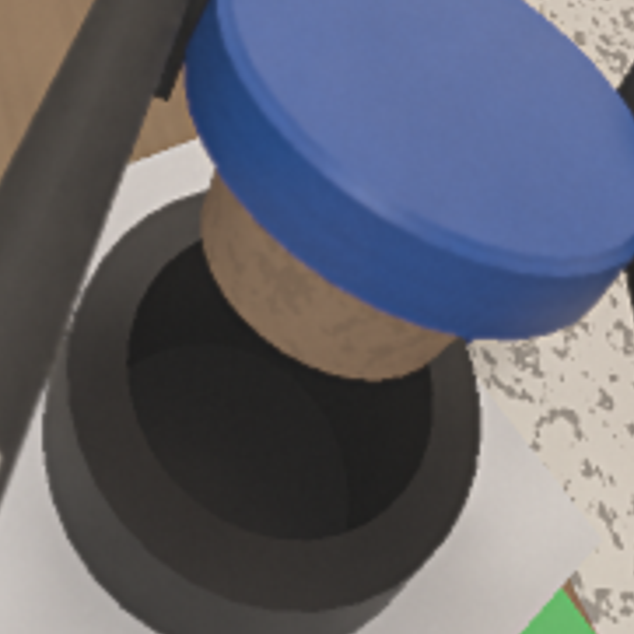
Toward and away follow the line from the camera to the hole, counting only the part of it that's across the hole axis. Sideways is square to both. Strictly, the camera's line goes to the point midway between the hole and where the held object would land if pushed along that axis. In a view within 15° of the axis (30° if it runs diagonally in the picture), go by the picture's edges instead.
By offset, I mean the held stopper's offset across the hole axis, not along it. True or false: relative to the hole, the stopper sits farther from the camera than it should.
True

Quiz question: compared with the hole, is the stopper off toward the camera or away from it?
Away from it

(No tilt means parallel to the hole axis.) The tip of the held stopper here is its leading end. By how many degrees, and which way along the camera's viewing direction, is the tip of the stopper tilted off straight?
8° toward the camera

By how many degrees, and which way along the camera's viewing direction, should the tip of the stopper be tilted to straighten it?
8° away from the camera

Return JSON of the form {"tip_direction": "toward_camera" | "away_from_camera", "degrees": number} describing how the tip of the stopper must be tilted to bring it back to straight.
{"tip_direction": "away_from_camera", "degrees": 8}
